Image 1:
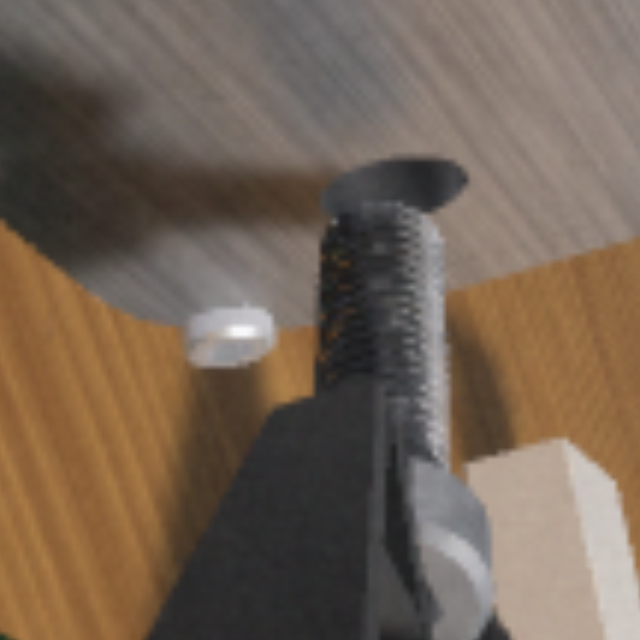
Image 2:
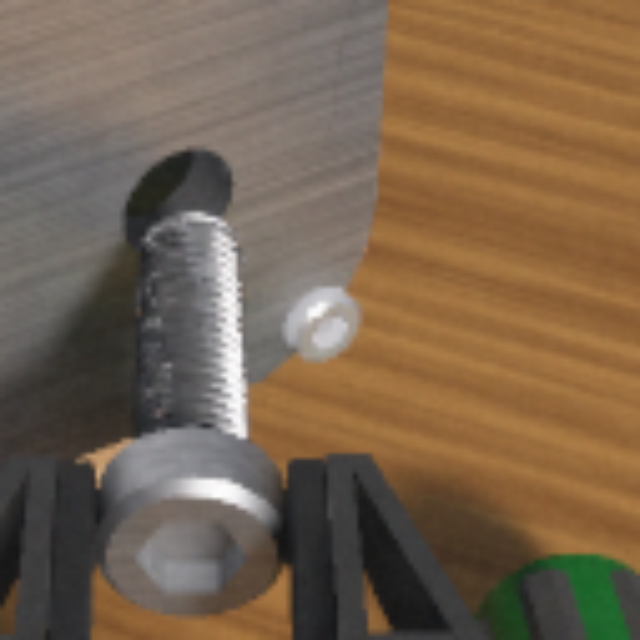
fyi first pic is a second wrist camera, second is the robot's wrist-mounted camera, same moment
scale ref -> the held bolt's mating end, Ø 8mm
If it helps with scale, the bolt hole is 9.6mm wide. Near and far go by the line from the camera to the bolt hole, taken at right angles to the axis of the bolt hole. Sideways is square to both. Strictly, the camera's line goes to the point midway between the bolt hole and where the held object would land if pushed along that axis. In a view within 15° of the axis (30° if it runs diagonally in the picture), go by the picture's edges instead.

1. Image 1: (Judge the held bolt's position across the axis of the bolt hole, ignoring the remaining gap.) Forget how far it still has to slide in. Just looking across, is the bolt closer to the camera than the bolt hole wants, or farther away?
closer

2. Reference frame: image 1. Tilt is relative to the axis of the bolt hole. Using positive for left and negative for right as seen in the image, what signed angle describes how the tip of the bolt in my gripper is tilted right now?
-6.4°

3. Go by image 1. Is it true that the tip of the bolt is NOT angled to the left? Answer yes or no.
yes

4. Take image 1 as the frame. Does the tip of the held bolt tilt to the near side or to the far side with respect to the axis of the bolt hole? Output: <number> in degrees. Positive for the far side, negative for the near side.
29.4

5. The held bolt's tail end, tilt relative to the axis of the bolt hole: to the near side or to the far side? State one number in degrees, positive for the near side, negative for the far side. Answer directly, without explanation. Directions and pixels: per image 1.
29.4

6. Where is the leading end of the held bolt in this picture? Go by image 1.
(381, 249)

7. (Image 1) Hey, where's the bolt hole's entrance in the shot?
(393, 190)

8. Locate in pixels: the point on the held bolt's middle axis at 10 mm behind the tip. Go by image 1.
(380, 350)

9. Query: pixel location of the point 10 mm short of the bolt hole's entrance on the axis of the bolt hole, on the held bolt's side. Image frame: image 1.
(420, 333)

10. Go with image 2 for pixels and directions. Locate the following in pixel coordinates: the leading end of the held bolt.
(191, 251)

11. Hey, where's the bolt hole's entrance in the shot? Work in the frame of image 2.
(178, 203)

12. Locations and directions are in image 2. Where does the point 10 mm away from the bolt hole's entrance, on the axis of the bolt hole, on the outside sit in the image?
(247, 276)

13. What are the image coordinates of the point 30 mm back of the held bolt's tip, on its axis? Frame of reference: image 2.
(191, 538)

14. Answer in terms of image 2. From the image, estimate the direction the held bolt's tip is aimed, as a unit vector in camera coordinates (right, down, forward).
[-0.04, -0.61, 0.79]

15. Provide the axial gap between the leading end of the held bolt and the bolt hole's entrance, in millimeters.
4.3 mm

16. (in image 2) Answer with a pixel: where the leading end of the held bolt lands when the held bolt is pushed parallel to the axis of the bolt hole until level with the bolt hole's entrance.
(162, 221)

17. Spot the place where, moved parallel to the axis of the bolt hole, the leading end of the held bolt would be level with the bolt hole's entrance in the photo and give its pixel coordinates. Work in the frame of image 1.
(370, 187)

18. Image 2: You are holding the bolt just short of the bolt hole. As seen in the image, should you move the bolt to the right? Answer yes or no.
Yes
